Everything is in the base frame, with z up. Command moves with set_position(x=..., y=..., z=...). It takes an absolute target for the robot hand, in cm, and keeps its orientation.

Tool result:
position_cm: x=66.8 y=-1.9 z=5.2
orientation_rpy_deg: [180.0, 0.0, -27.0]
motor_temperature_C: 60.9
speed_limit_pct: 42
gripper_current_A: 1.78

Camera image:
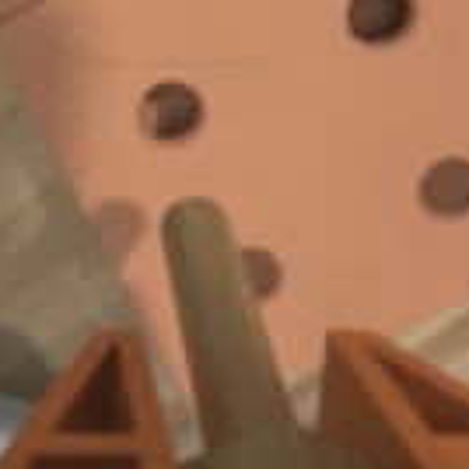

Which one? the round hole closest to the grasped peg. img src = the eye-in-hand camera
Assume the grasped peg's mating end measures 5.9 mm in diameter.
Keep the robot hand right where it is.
set_position(x=66.8, y=-1.9, z=5.2)
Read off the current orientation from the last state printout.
[180.0, 0.0, -27.0]
